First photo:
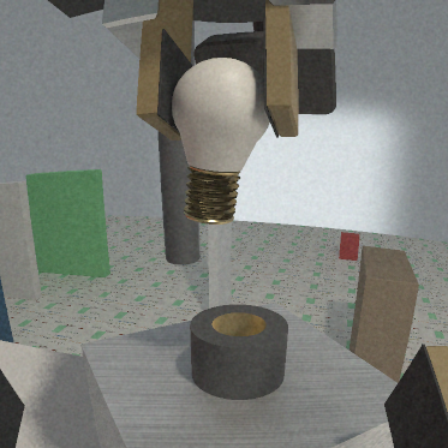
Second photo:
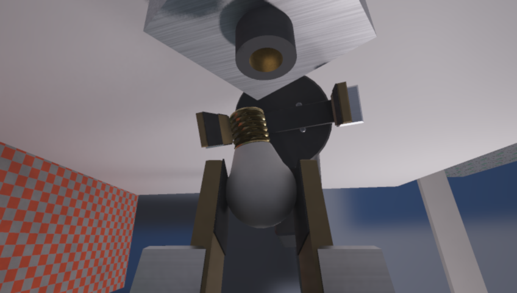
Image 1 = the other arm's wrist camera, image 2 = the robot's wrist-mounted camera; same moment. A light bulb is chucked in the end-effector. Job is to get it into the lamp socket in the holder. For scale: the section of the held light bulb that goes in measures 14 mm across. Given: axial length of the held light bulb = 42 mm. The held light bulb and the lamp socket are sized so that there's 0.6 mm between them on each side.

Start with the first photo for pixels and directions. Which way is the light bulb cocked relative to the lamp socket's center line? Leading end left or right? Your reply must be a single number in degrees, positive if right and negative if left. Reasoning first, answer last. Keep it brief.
Leading end at (208, 216)
30 mm back along its center line: (222, 104)
If it were straight, that would be at (206, 103)
The difference has a component of 15.9 px right
At about 4.03 px/mm, that's 15.9 / 4.03 = 3.9 mm
Its tail end leans asin(3.9 / 30) = 7° that way, so its leading end points left
Answer: -7
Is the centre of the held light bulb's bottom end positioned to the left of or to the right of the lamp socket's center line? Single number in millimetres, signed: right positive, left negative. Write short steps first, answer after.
Leading end at (208, 216), lamp socket at (239, 323)
Gap along the axis ≈ 29.2 mm
Pushed straight in, it lands at (210, 316)
Its miss has a component of 29.1 px left
Scale that way ≈ 3.52 px/mm
Offset = 29.1 / 3.52 = 8.3 mm
Answer: -8.3
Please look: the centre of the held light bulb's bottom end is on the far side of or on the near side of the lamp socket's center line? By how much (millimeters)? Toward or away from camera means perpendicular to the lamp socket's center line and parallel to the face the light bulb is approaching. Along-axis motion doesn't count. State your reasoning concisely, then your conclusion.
The first photo: leading end at (208, 216), lamp socket at (239, 323)
The second photo: leading end at (246, 115), lamp socket at (266, 60)
Let g be the gap along the axis, d the offset away from the first photo's camera, and s the offset to the right in the first photo
s ≈ -8.3 mm
In the first photo it looks 28.3 mm out along the axis: 0.9 g + 0.44 d + 0.02 s = 28.3
In the second photo it looks 19.2 mm out along the axis: 0.74 g - 0.67 d - 0.11 s = 19.2
Solving: g = 29.2 mm, d = 5.0 mm
Answer: far side, 5.0 mm
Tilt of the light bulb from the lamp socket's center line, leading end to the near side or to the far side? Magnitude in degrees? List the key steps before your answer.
If it were straight, the light bulb would be seen about 78° from end-on
It's seen about 72° from end-on
Its tail end leans 78 - 72 = 6° to the near side, so its leading end points to the far side
Answer: far side, 6 degrees
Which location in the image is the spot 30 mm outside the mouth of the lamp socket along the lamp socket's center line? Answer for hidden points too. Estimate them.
(240, 217)
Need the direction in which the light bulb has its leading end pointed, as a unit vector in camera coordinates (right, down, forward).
[-0.10, 0.84, 0.53]
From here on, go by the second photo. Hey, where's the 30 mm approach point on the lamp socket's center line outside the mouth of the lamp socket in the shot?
(269, 119)
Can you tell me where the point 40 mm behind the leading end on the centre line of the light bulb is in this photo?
(267, 221)
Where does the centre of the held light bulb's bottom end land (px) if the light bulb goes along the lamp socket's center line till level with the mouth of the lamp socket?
(245, 56)
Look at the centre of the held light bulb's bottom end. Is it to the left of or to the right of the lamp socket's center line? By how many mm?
left, 9.2 mm
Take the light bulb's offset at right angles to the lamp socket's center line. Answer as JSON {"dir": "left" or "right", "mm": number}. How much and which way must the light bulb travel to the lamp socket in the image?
{"dir": "right", "mm": 9.2}
